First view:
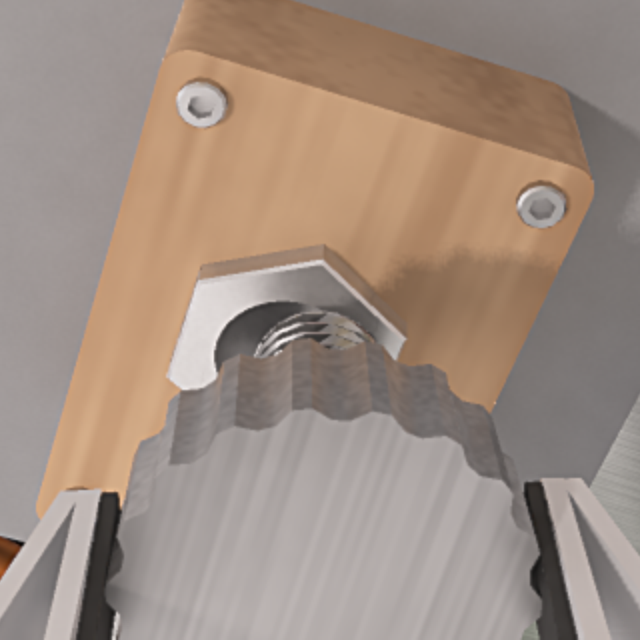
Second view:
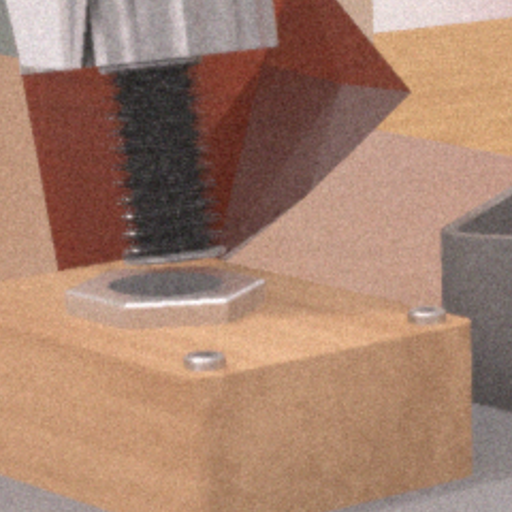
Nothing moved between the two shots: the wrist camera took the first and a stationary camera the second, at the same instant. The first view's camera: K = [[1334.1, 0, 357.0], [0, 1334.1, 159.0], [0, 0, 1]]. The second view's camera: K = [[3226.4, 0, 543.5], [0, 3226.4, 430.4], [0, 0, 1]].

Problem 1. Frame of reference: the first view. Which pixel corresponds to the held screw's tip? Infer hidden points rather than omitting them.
[317, 368]

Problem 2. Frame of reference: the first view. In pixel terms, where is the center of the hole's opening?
[285, 360]

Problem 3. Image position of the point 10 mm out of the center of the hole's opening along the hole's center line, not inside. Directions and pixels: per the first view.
[279, 413]

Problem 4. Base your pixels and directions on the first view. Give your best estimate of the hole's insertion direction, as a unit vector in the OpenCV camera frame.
[0.02, -0.47, 0.88]

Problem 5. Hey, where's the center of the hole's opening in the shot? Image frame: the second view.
[165, 284]

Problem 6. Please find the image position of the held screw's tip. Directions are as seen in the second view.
[175, 259]

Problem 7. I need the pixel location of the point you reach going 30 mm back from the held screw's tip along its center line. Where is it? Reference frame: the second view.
[150, 58]

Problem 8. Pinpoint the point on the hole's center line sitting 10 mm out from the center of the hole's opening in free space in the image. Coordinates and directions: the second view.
[163, 217]

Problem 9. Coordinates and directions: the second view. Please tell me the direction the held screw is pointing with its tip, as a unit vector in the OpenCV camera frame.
[0.11, 0.99, 0.13]

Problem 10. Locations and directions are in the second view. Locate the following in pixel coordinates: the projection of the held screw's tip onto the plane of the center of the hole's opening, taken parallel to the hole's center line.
[175, 278]

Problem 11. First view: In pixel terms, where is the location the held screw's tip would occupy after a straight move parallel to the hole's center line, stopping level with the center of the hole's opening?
[318, 353]

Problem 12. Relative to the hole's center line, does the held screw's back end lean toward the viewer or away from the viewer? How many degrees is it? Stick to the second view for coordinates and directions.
Away, 8°

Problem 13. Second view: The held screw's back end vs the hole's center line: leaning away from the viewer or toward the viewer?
Away

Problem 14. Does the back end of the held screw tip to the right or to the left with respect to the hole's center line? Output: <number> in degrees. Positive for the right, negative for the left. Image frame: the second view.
-5

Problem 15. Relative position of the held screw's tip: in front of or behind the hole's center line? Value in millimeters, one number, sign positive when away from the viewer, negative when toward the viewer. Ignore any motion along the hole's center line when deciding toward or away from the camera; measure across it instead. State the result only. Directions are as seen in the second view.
+4

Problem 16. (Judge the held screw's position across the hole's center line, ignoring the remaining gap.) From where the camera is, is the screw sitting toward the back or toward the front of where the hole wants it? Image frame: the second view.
back
